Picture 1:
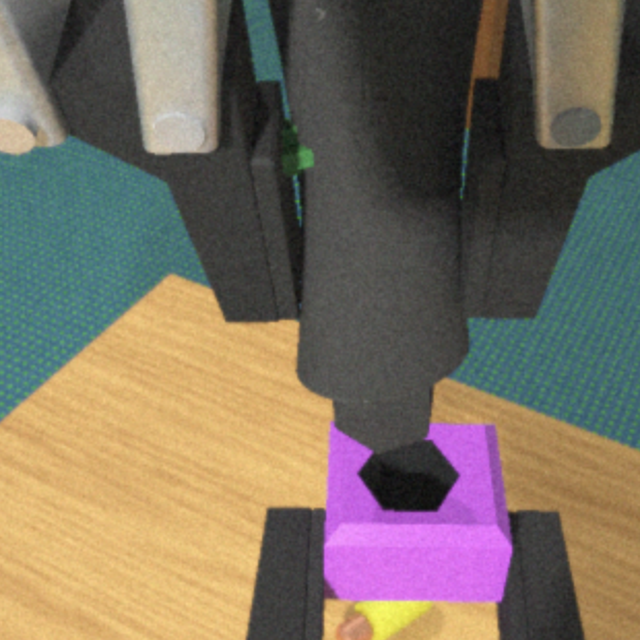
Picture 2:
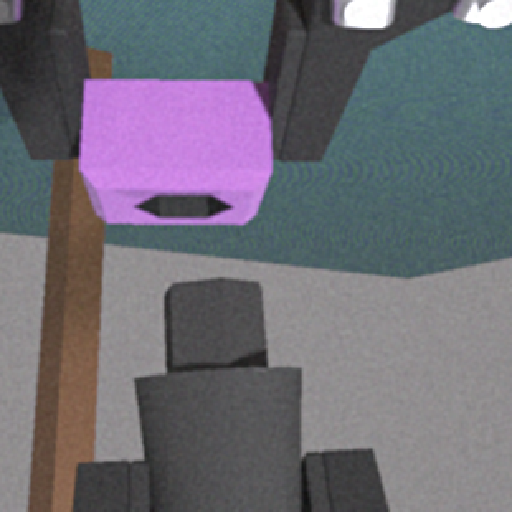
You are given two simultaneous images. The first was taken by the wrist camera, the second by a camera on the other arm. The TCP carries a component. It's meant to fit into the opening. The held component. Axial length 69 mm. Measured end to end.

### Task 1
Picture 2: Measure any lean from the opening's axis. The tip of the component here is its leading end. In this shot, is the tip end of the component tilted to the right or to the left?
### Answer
It's tilted to the left.

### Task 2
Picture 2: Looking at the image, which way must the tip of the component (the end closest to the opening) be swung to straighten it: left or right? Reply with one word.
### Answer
right

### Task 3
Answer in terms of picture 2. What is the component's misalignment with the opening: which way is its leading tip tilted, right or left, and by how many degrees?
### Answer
Left, 3 degrees

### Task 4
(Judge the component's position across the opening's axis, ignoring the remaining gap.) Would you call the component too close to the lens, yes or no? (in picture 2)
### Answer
No

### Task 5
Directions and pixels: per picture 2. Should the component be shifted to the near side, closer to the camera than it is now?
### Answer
Yes

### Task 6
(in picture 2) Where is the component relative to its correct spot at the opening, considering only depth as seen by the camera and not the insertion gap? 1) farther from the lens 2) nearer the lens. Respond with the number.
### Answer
1

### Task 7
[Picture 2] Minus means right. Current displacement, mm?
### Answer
-4.1 mm
